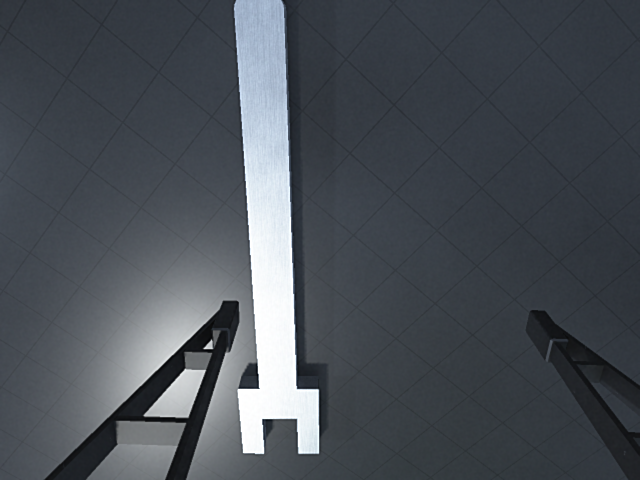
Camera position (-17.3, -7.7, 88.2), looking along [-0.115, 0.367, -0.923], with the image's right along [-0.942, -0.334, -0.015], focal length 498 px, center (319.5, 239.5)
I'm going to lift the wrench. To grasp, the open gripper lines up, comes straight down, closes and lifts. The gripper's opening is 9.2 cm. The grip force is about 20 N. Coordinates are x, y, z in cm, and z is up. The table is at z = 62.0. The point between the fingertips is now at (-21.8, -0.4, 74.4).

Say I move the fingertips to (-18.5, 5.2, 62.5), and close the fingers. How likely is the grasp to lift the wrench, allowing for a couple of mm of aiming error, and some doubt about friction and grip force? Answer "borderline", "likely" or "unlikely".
likely

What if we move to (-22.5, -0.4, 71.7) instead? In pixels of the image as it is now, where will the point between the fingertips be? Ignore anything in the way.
(393, 283)

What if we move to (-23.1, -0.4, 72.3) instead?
(410, 296)

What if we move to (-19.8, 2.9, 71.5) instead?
(296, 327)

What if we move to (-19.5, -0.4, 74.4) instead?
(313, 293)

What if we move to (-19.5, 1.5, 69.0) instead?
(304, 269)

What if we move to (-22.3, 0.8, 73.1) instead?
(379, 327)

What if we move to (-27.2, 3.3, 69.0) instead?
(449, 353)

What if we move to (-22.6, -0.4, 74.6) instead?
(406, 326)
